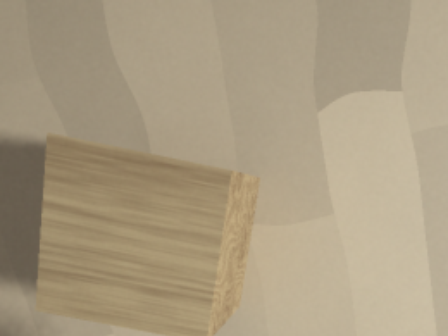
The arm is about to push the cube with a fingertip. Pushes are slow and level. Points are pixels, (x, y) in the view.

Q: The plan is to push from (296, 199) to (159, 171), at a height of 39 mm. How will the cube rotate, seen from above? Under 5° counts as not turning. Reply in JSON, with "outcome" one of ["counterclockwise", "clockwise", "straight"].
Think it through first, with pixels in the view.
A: In the view, it goes mostly left.
The center of mass is at (161, 236). Projected to the push's height, it's at (154, 237).
The push's line passes above the center of mass.
Pushing left, above the center of mass, turns it counterclockwise.
Answer: {"outcome": "counterclockwise"}
